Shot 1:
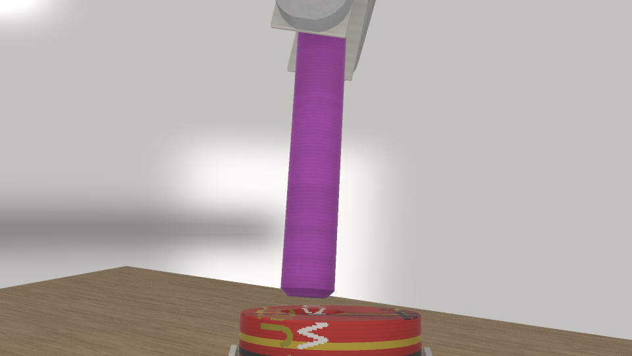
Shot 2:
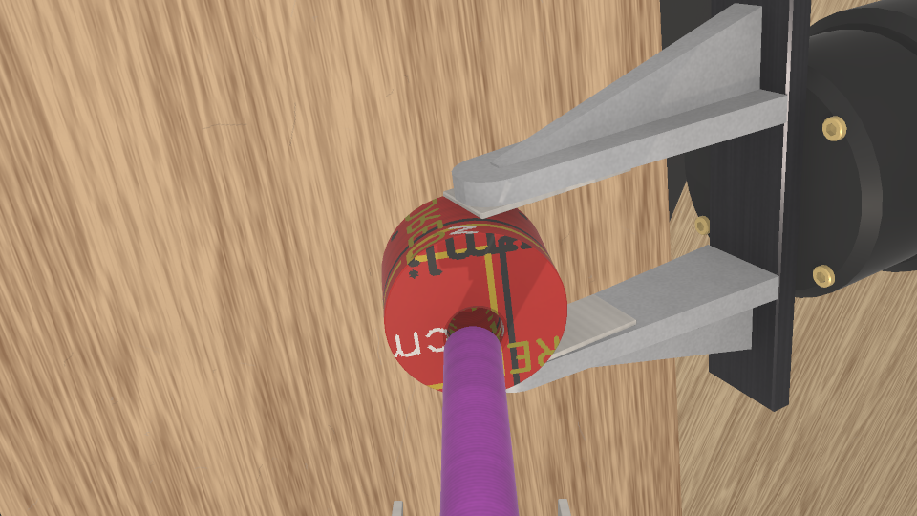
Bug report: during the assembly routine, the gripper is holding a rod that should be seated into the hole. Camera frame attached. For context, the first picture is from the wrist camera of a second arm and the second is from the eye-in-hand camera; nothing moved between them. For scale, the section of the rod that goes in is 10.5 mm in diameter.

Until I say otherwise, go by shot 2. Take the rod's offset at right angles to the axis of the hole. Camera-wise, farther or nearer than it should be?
Farther
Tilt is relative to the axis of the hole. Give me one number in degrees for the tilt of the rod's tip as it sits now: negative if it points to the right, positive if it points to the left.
-5.3°
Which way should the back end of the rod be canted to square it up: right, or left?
It should be canted right.
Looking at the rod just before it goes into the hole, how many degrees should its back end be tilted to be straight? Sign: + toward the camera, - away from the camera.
-2.9°
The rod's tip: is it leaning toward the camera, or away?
away
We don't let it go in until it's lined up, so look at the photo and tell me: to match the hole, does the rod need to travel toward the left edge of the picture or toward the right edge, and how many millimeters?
Toward the right edge, 1.2 mm
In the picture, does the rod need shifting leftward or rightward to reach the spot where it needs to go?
It needs shifting rightward.
